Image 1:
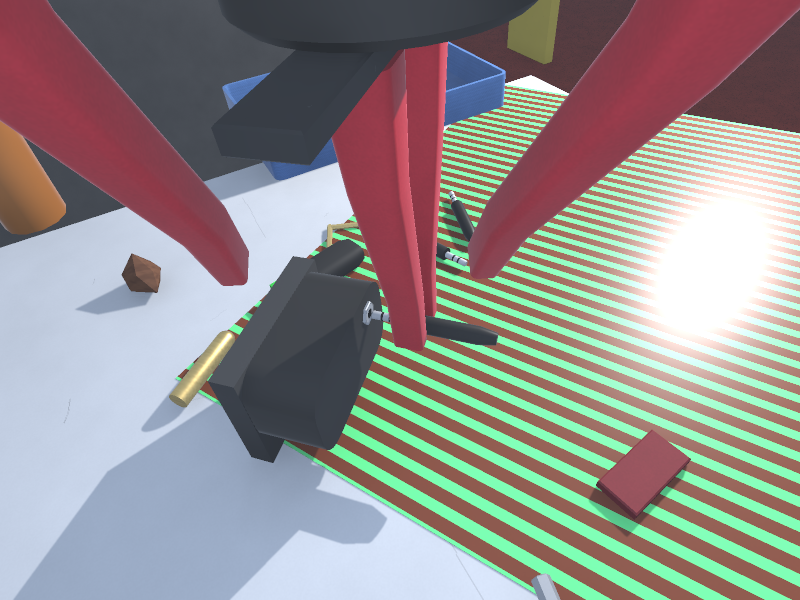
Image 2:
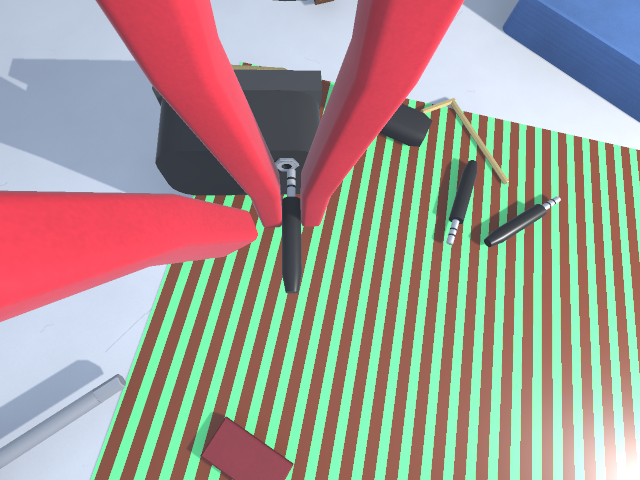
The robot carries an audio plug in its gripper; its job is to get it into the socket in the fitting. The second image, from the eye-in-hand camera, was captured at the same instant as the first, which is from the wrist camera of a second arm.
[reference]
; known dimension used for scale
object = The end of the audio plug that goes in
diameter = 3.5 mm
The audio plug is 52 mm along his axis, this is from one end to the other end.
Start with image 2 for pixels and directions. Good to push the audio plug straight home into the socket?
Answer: No. Move the audio plug 2 mm to the left and 2 mm nearer to the camera. Then guide it straight in.
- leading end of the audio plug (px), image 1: [372, 314]
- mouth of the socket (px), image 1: [369, 313]
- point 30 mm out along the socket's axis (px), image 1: [441, 326]
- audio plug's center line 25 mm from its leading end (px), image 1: [430, 325]
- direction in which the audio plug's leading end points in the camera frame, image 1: [-0.95, -0.18, 0.27]
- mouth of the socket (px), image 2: [286, 166]
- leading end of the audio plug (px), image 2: [291, 169]
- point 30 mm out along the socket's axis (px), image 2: [288, 235]
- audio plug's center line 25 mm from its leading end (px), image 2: [291, 225]
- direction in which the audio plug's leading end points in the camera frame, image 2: [-0.03, -0.95, 0.32]
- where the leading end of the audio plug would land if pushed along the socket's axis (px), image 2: [291, 169]
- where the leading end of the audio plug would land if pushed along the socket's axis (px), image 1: [371, 314]
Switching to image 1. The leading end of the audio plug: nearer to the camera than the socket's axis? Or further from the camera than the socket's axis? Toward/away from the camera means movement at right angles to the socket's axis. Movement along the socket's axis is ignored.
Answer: further
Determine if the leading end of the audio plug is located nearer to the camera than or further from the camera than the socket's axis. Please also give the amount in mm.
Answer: 3 mm further
